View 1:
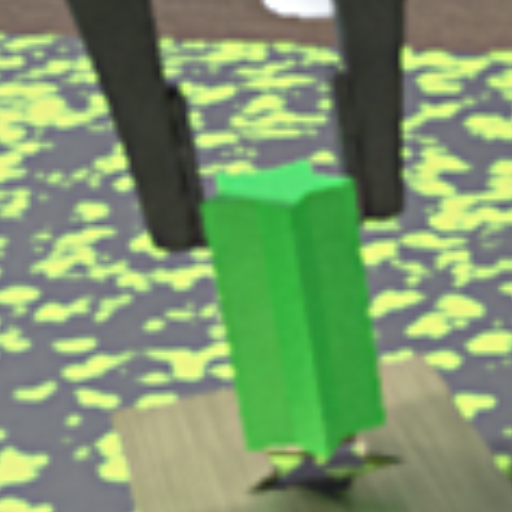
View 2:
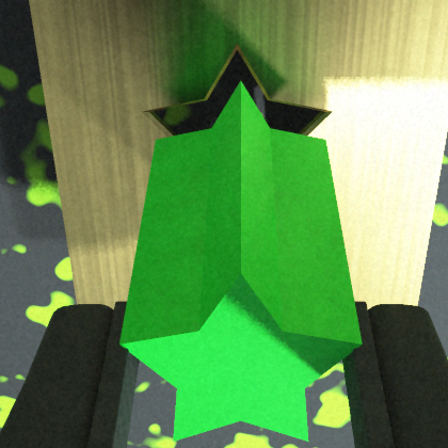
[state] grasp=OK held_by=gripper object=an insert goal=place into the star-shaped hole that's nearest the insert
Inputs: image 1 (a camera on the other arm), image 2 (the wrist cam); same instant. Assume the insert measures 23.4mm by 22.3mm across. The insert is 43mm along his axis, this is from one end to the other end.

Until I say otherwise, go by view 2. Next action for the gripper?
It's lined up and straight, so slide it straight in.
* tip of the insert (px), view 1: (313, 429)
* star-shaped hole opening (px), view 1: (322, 465)
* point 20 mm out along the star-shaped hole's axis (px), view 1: (304, 358)
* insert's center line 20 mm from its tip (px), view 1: (295, 319)
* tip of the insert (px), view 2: (240, 164)
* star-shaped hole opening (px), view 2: (237, 139)
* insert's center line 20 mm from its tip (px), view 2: (240, 244)
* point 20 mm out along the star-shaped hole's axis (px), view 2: (237, 212)
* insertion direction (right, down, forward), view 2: [0.00, -0.62, 0.79]
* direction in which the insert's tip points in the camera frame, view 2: [0.00, -0.62, 0.79]
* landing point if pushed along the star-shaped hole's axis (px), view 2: (240, 141)
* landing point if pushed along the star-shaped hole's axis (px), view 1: (319, 465)
